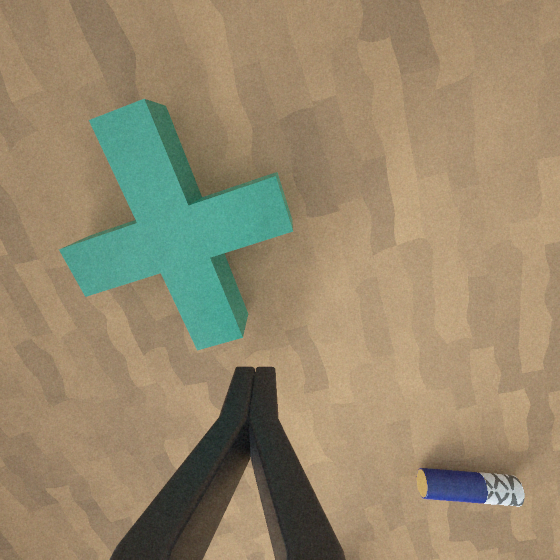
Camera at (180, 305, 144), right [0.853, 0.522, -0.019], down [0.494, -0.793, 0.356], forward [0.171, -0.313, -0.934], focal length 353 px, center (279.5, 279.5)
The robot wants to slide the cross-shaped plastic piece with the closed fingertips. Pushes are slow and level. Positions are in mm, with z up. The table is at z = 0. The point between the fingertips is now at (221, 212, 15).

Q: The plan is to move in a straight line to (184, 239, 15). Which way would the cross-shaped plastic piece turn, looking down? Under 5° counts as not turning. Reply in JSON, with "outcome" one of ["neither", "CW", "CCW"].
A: {"outcome": "neither"}
